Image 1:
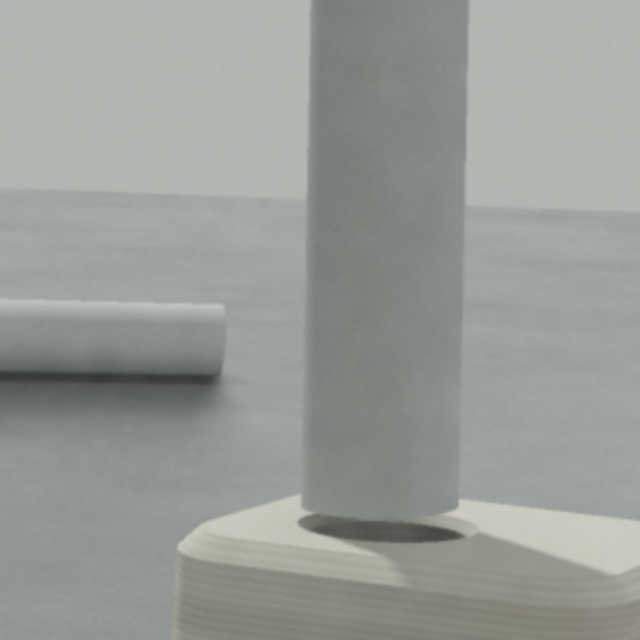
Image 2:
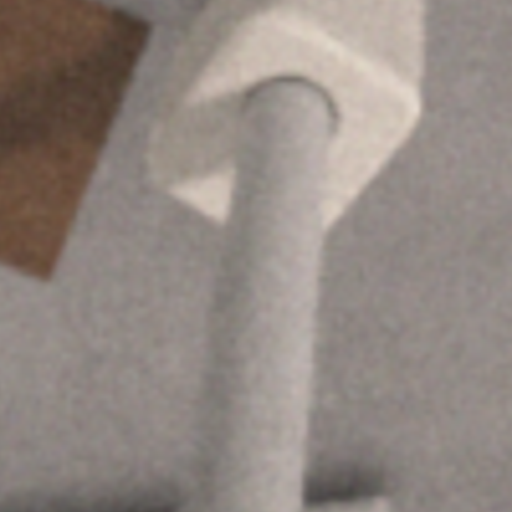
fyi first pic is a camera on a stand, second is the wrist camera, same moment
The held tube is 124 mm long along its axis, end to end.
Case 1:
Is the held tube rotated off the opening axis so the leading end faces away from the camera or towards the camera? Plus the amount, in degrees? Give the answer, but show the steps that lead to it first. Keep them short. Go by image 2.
Leading end at (288, 117)
50 mm back along its center line: (256, 368)
If it were straight, that would be at (245, 380)
The difference has a component of 12.5 px towards the camera
At about 6.59 px/mm, that's 12.5 / 6.59 = 1.9 mm
Its back end leans asin(1.9 / 50) = 2° that way, so its leading end points away from the camera
Final answer: 2° away
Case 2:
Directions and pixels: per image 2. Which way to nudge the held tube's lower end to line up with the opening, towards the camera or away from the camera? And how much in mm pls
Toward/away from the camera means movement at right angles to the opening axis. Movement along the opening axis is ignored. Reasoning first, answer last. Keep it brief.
Image 2: leading end at (288, 117), opening at (290, 116)
Image 1: leading end at (380, 505), opening at (388, 525)
Let g be the gap along the axis, d the offset away from image 2's camera, and s the offset to the right in image 2
s ≈ -0.2 mm
In image 2 it looks 0.3 mm out along the axis: 0.57 g + 0.82 d = 0.3
In image 1 it looks 1.4 mm out along the axis: 0.98 g + 0.18 s = 1.4
Solving: g = 1.5 mm, d = -0.7 mm
Final answer: 0.7 mm away
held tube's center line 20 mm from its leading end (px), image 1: (385, 233)
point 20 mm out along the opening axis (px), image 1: (404, 254)
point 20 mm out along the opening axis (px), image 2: (275, 207)
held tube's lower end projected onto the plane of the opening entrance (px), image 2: (289, 111)
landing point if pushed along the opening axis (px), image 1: (378, 525)
